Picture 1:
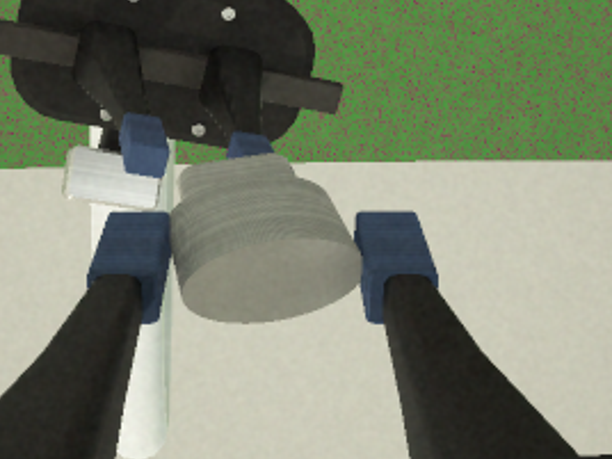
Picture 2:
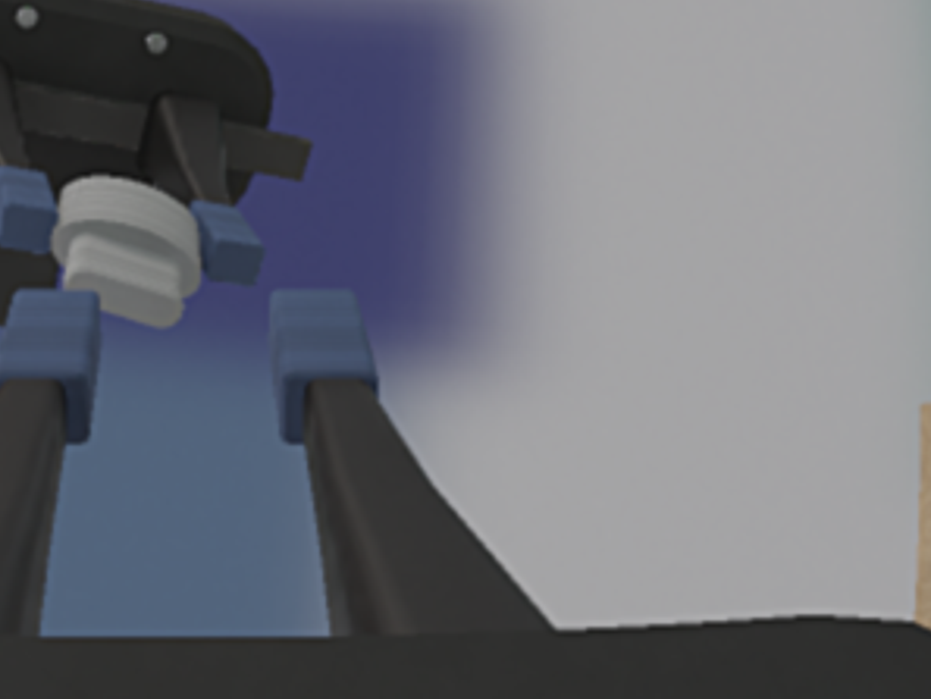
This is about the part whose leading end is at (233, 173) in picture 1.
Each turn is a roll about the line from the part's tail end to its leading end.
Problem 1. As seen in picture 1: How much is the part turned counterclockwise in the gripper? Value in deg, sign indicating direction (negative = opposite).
4
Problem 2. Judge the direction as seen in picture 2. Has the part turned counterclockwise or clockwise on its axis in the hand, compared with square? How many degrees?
clockwise, 4°
